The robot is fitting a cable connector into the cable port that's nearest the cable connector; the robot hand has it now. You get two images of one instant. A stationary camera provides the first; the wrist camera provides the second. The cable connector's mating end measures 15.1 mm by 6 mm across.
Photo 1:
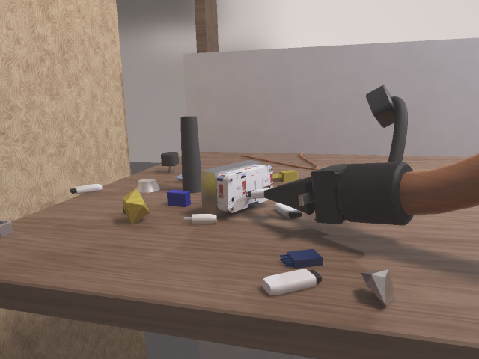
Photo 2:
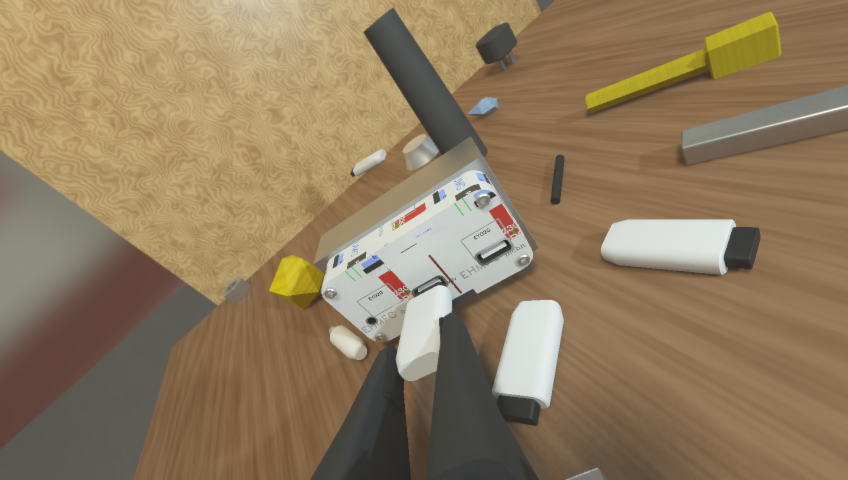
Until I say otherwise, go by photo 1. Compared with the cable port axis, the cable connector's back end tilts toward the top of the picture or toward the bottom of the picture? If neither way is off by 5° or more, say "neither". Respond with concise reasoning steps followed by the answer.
Tip at (252, 194)
20 mm back along its center line: (263, 193)
If it were straight, that would be at (264, 196)
The difference has a component of 2.9 px toward the top of the picture
At about 0.77 px/mm, that's 2.9 / 0.77 = 3.8 mm
Its back end leans asin(3.8 / 20) = 11° that way, so its tip points toward the bottom of the picture
=> Up

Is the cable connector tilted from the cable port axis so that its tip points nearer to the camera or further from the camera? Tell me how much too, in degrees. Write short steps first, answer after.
Tip at (252, 194)
20 mm back along its center line: (263, 193)
If it were straight, that would be at (264, 196)
The difference has a component of 1.0 px nearer to the camera
At about 0.47 px/mm, that's 1.0 / 0.47 = 2.1 mm
Its back end leans asin(2.1 / 20) = 6° that way, so its tip points further from the camera
=> 6° further

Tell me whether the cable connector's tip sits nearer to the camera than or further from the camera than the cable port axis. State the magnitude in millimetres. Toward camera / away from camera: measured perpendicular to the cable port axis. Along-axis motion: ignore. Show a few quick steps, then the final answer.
Photo 1: tip at (252, 194), cable port at (250, 194)
Photo 2: tip at (430, 292), cable port at (429, 288)
Let g be the gap along the axis, d the offset away from photo 1's camera, and s the offset downward in photo 1
s ≈ -0.2 mm
In photo 1 it looks 2.4 mm out along the axis: 0.78 g + 0.63 d = 2.4
In photo 2 it looks -0.1 mm across the axis (right is positive): 0.99 d + 0.16 s = -0.1
Solving: g = 3.1 mm, d = -0.1 mm
=> 0.1 mm nearer

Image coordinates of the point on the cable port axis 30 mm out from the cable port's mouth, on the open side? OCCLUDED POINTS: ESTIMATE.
(268, 197)

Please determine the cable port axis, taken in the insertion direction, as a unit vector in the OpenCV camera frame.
[-0.75, -0.12, 0.65]

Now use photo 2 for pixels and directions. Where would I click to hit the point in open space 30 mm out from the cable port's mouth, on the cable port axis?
(436, 336)

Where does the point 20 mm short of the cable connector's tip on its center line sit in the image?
(427, 318)

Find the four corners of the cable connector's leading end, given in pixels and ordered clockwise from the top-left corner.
(413, 294), (440, 280), (447, 289), (420, 303)

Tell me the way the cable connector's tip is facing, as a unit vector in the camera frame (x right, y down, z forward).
[0.08, -0.42, 0.91]

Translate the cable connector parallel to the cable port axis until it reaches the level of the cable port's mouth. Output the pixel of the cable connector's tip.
(429, 287)

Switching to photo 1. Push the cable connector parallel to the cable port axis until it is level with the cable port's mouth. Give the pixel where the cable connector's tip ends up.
(250, 193)

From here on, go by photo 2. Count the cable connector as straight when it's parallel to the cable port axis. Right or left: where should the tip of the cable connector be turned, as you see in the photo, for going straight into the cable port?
left
